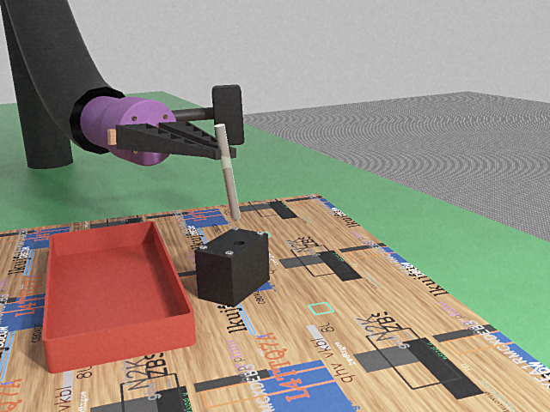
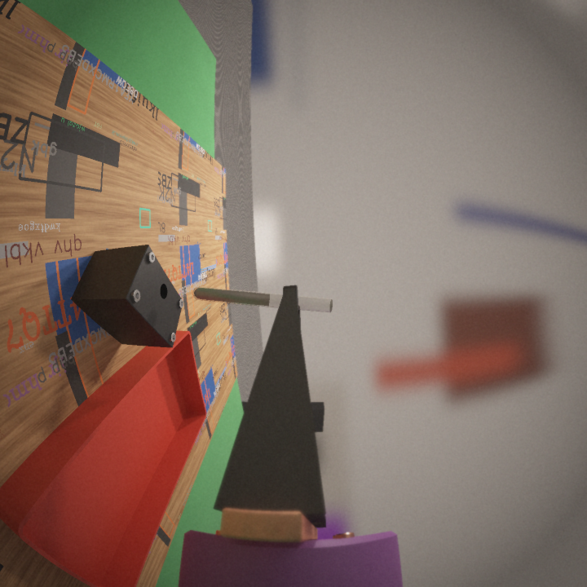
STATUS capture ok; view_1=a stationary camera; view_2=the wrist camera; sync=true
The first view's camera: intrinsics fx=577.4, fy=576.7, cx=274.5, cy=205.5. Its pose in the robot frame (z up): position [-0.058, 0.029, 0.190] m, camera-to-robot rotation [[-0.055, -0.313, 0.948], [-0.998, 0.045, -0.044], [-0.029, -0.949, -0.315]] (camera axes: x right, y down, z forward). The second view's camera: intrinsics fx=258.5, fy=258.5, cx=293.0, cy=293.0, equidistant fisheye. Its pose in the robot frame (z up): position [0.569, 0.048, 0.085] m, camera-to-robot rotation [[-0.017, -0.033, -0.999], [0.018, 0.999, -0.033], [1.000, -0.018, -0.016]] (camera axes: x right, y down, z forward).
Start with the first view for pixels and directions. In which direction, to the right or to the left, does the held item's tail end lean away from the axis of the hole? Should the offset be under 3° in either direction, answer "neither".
Left
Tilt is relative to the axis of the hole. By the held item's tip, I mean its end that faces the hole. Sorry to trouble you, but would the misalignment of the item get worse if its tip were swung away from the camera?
Yes
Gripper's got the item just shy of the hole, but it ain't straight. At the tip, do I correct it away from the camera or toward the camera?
Toward
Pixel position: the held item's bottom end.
[236, 220]
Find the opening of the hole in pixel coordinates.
[238, 243]
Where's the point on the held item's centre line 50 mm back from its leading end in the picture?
[226, 167]
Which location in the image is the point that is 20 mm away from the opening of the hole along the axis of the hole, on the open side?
[237, 221]
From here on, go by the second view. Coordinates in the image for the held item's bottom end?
[193, 292]
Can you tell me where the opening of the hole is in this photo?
[163, 291]
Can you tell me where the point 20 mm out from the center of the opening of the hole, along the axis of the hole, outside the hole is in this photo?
[191, 290]
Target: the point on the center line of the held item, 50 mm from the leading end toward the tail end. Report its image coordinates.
[272, 300]
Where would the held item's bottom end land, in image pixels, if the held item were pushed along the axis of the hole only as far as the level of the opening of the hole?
[164, 293]
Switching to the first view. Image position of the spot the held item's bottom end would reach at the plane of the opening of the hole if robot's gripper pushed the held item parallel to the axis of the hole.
[237, 243]
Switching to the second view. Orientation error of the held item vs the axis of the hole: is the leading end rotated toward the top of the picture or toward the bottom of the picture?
Up
